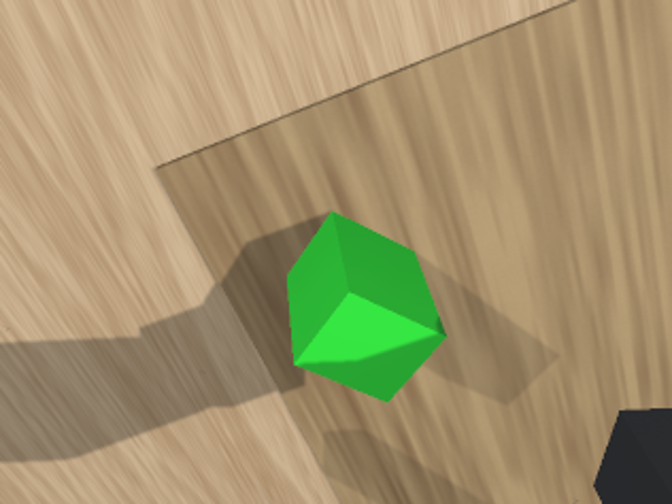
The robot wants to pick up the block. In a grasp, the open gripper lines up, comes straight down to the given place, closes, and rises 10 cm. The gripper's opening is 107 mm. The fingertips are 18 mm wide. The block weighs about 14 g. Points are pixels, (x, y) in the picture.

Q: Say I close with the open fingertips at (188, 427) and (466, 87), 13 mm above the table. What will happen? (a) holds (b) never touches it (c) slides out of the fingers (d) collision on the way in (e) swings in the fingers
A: a
